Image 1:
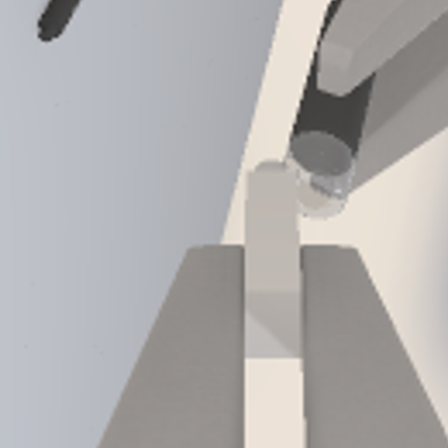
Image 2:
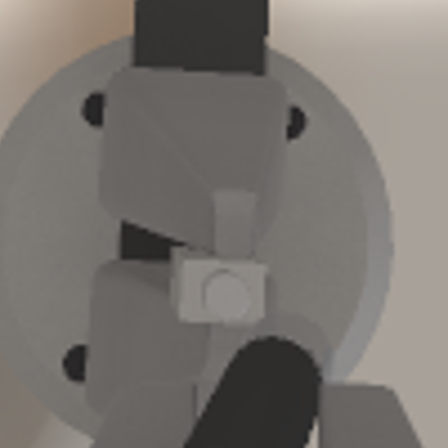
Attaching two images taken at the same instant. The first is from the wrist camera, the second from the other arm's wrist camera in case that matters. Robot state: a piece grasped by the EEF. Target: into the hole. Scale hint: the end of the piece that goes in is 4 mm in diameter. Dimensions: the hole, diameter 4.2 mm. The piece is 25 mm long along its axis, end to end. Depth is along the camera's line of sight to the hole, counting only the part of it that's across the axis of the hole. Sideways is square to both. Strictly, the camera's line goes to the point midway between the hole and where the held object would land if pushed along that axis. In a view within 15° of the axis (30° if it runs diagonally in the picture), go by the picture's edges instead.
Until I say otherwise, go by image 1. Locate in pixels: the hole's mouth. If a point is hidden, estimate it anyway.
(310, 195)

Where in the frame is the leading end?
(271, 174)

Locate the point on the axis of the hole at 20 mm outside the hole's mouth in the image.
(273, 340)

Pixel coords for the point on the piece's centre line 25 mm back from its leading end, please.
(273, 322)

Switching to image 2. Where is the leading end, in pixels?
(226, 296)

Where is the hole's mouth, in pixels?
(287, 358)

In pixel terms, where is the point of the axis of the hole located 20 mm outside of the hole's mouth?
(318, 290)

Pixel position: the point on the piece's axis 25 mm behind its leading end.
(209, 276)

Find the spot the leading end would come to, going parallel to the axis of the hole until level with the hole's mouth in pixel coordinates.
(219, 308)

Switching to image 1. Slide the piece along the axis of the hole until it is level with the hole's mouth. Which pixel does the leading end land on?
(277, 153)

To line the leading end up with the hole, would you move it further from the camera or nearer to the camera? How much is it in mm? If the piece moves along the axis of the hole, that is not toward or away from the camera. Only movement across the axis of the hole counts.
Further, 5.0 mm

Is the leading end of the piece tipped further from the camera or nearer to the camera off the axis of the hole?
Further

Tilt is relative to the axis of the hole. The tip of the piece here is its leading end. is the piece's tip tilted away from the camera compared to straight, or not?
yes

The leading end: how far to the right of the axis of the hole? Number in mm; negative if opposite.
-4.9

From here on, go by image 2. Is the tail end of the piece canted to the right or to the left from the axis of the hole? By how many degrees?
Left, 7°

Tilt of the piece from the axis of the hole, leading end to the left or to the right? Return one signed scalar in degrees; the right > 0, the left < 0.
7

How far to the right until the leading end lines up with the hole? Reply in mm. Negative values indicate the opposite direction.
7.0

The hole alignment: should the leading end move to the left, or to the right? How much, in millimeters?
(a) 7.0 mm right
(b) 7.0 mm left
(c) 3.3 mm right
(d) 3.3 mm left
a
